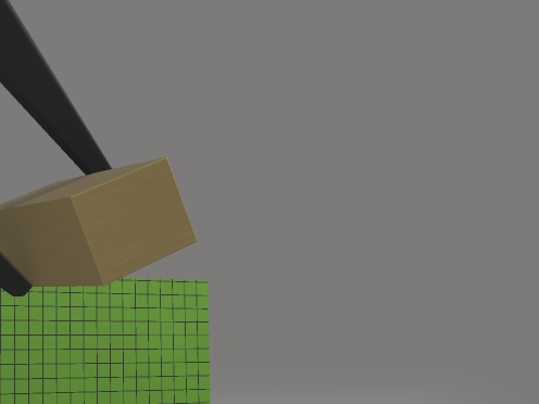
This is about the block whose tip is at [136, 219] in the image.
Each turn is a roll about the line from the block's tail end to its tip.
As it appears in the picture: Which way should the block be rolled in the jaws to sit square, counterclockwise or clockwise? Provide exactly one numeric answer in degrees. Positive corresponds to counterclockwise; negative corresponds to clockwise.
23.4
